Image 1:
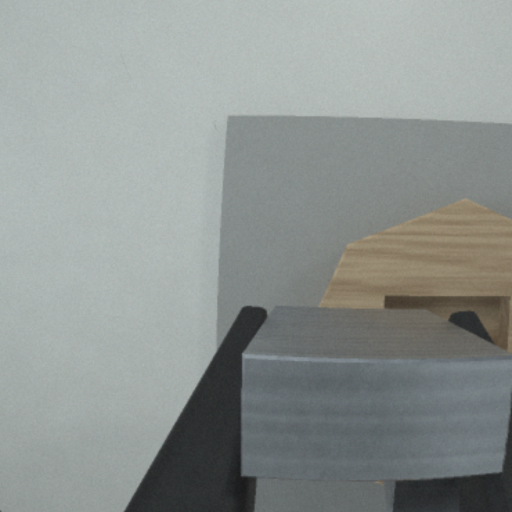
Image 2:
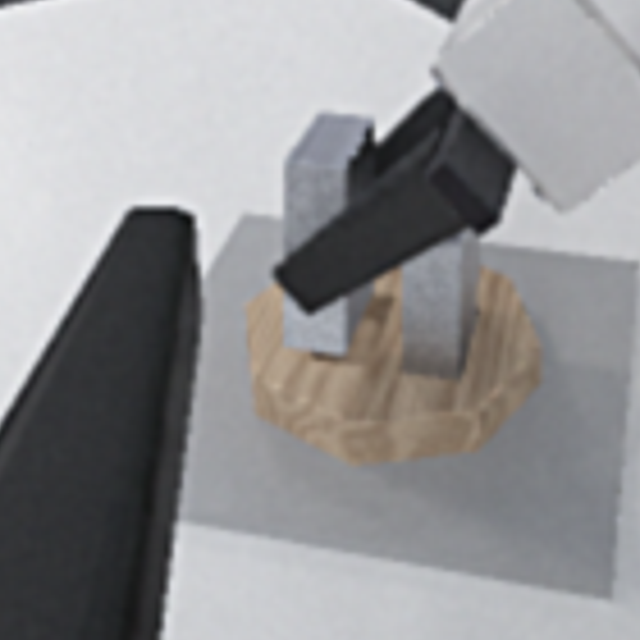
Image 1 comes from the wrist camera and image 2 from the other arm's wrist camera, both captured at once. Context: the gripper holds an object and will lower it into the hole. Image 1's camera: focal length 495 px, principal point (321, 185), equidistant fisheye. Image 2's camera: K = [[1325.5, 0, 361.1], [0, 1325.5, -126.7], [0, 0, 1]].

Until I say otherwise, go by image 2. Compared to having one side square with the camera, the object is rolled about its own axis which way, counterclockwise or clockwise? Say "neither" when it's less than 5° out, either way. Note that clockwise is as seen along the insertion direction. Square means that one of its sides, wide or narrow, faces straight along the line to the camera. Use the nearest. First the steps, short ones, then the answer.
Across its tip, its midline runs from (302, 314) to (360, 322)
Square to the camera, that would run from (301, 318) to (361, 317)
So it's rolled about 15° clockwise
Final answer: Clockwise

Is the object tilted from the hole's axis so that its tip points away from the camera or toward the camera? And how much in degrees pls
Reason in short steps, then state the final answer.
If it were straight, the object would be seen about 55° from end-on
It's seen about 59° from end-on
Its rear end leans 59 - 55 = 4° away from the camera, so its tip points toward the camera
Final answer: Toward, 4°

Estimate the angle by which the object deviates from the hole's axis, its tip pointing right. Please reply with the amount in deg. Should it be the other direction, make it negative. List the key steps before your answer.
Tip at (331, 318)
30 mm back along its center line: (331, 196)
If it were straight, that would be at (328, 201)
The difference has a component of 2.2 px right
At about 4.51 px/mm, that's 2.2 / 4.51 = 0.5 mm
Its rear end leans asin(0.5 / 30) = 1° that way, so its tip points left
Final answer: -1

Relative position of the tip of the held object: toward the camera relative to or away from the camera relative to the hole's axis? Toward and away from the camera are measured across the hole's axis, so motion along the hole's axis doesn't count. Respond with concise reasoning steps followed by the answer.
Image 2: tip at (331, 318), hole at (354, 326)
Image 1: tip at (349, 343), hole at (447, 328)
Let g be the gap along the axis, d the offset away from image 2's camera, and s the offset to the right in image 2
s ≈ -5.4 mm
In image 2 it looks 1.9 mm out along the axis: 0.81 g + 0.58 d + 0.01 s = 1.9
In image 1 it looks 13.8 mm across the axis (down is positive): -0.8 d + 0.6 s = 13.8
Solving: g = 17.7 mm, d = -21.3 mm
Final answer: Toward
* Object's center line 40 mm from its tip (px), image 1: (376, 411)
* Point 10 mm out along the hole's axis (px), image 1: (456, 336)
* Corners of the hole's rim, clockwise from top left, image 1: (384, 295), (510, 295), (506, 358), (381, 359)
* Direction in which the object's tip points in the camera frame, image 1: [-0.01, 0.13, 0.99]
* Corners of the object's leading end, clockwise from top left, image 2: (319, 283), (374, 290), (344, 356), (284, 347)
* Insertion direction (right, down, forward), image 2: [0.01, 0.96, 0.29]
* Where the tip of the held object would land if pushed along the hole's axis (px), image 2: (332, 383)
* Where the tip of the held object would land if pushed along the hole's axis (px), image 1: (349, 328)

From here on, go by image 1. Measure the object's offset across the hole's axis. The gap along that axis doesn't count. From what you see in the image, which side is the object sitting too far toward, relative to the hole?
The left
